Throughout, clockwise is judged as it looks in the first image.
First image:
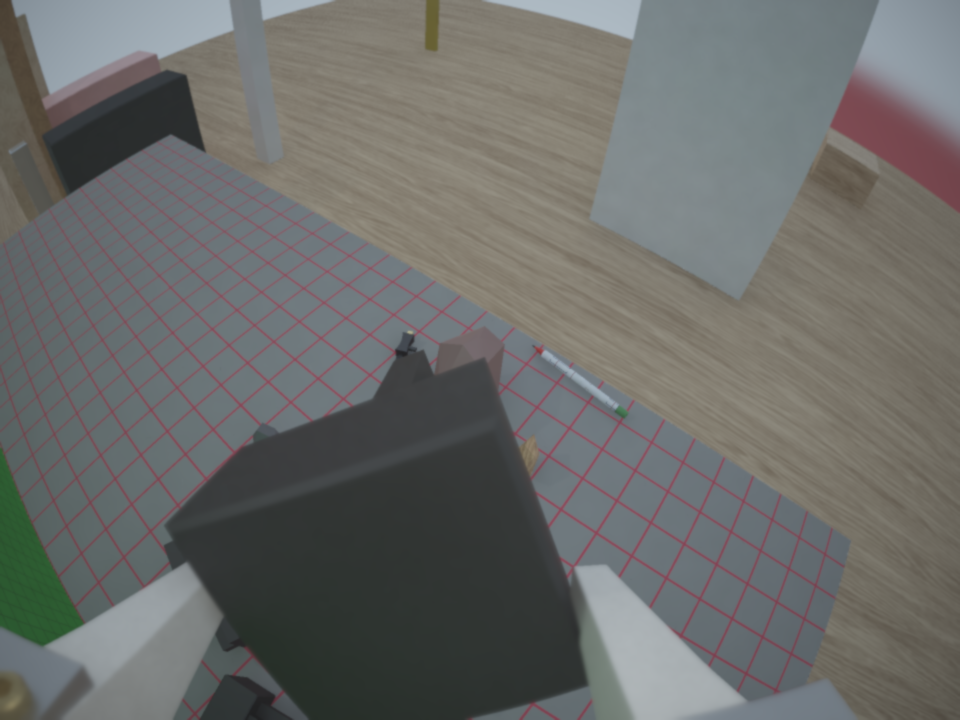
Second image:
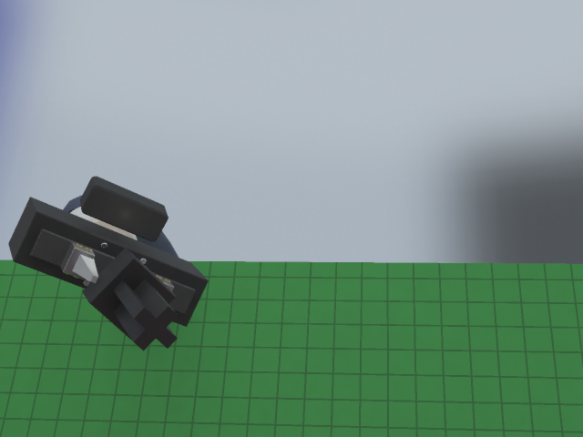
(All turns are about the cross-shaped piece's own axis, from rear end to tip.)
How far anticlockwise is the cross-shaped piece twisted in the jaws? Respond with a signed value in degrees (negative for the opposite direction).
+21

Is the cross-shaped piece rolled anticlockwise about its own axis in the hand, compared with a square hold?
yes
